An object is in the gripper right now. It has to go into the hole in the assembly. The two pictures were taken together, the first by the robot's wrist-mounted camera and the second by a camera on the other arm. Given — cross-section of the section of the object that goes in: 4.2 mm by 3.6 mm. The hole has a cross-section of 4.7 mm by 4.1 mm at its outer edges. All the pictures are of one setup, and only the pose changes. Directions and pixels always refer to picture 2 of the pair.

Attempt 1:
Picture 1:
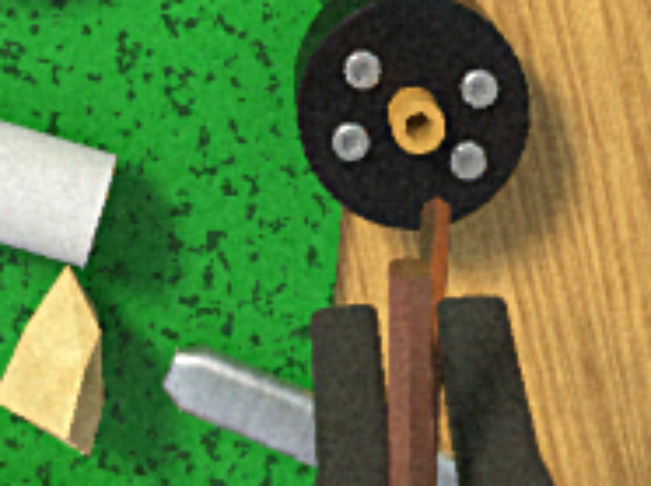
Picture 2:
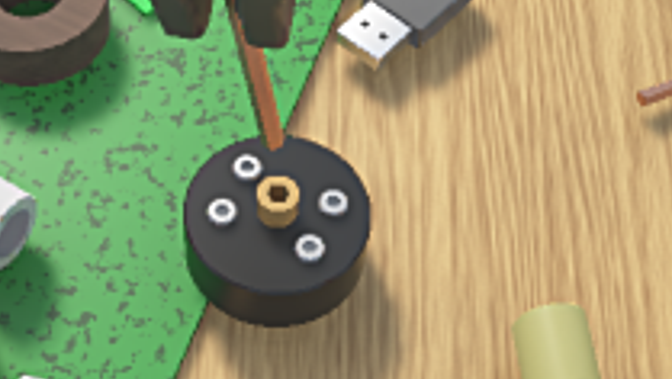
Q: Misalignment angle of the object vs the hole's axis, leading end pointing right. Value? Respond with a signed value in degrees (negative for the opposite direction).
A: 10.9
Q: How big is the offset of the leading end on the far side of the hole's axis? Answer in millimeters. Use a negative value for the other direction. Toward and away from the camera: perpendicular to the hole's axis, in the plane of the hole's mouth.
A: -2.9
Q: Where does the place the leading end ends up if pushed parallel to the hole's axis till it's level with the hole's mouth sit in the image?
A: (269, 205)
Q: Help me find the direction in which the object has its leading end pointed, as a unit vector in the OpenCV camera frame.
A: [0.14, 0.55, 0.82]
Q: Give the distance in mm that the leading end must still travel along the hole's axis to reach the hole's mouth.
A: 21.4 mm

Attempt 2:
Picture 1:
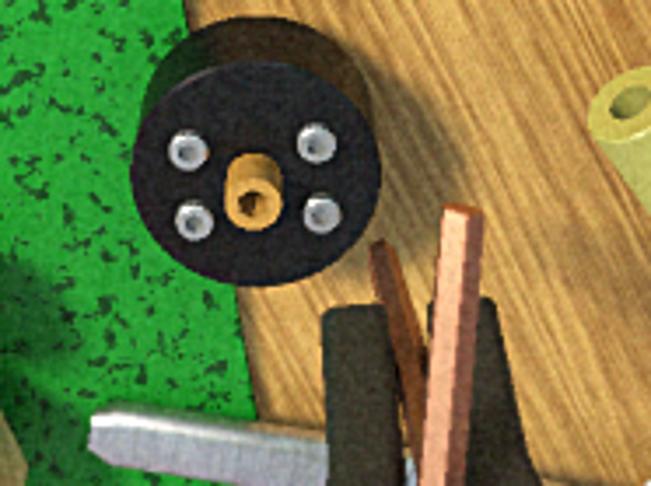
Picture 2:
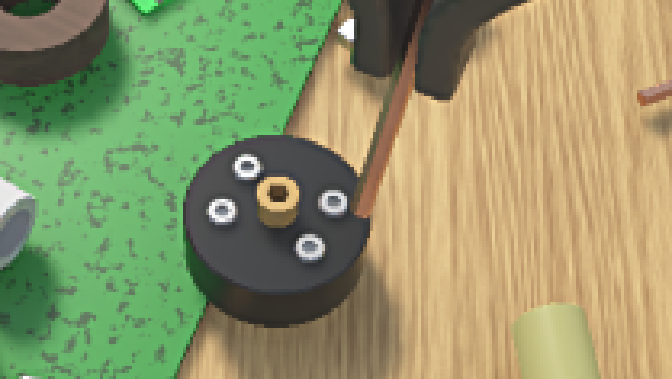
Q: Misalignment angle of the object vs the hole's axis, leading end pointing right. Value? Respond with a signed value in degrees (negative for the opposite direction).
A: -8.0
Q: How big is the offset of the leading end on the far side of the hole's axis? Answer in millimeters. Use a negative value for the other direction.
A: -7.5
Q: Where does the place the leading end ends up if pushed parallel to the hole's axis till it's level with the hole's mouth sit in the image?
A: (356, 235)
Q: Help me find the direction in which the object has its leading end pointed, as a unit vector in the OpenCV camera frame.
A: [-0.22, 0.74, 0.63]
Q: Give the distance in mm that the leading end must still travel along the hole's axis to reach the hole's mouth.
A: 8.9 mm

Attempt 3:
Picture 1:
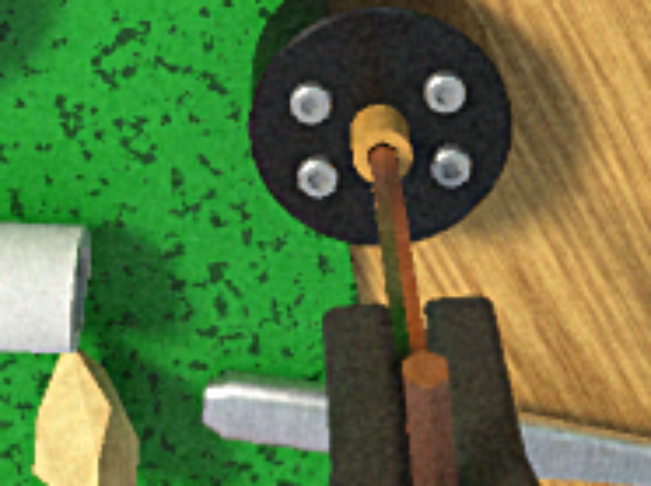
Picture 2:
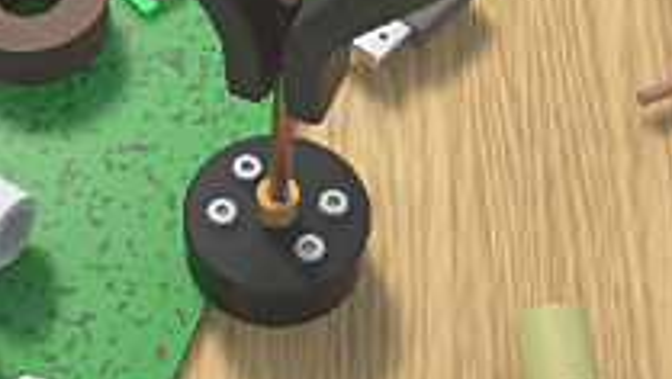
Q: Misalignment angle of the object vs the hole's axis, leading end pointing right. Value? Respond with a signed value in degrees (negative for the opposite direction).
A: 0.0
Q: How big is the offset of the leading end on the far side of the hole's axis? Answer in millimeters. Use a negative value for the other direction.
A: 0.0
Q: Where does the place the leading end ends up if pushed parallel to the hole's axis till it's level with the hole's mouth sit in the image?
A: (278, 193)
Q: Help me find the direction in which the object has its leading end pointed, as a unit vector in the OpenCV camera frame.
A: [-0.05, 0.50, 0.86]
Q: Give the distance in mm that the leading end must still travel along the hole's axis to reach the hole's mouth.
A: 0.2 mm
